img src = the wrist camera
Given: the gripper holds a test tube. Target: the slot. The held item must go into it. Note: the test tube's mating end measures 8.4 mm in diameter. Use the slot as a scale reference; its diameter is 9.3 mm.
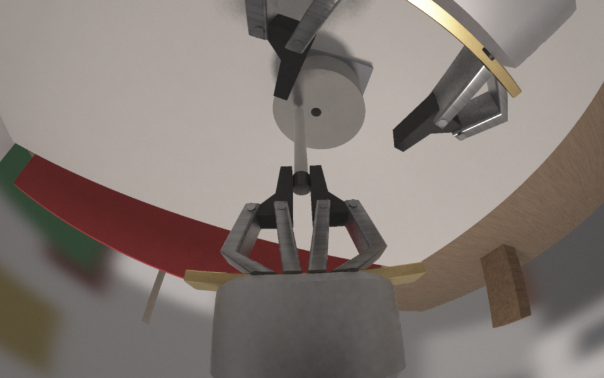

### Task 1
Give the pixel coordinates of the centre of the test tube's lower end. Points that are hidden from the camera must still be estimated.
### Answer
(298, 107)

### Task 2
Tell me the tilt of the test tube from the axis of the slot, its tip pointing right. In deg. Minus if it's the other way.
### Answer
-8

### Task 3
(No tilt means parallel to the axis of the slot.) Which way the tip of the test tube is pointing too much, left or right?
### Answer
It points too much to the left.

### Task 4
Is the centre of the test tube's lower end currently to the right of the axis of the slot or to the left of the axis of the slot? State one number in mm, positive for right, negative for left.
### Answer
-15.6

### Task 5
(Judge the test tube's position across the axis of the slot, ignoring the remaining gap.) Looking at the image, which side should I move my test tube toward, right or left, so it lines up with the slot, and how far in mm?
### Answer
Right, 15.6 mm

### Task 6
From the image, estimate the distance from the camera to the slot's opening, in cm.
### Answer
20.4 cm

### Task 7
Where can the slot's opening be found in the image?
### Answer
(316, 112)

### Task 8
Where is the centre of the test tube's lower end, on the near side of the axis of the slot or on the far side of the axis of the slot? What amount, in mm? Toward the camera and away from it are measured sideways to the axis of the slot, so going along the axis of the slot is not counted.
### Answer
near side, 2.3 mm

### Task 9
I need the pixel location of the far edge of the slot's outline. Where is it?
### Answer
(315, 116)

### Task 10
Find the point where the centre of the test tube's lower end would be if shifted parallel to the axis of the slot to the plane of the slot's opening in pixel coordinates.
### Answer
(299, 106)

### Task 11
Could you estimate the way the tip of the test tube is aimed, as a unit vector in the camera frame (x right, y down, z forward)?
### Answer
[-0.03, -0.76, 0.65]

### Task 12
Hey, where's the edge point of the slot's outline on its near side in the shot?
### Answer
(317, 107)

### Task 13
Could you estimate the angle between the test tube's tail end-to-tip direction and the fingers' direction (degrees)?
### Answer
0°
